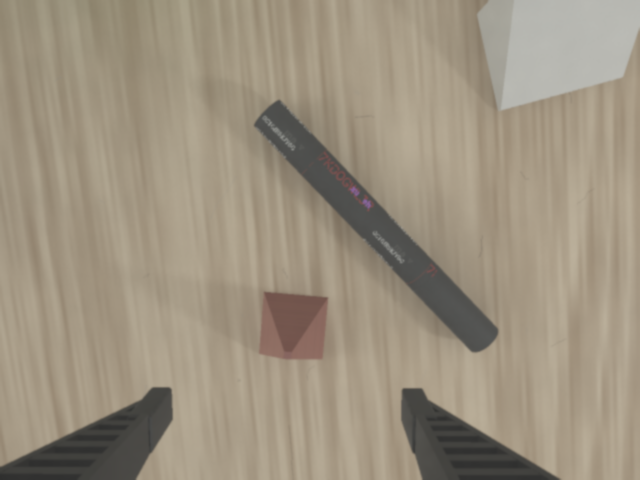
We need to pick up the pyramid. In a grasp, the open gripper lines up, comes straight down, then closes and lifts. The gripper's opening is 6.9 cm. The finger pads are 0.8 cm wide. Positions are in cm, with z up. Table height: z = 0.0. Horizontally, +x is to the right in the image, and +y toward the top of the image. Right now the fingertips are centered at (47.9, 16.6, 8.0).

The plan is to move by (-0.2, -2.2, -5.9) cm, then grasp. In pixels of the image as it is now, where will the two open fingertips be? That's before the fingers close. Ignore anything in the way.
(211, 390) and (371, 391)

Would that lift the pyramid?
No.

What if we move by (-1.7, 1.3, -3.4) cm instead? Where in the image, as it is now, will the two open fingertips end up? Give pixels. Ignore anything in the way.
(154, 328) and (340, 329)
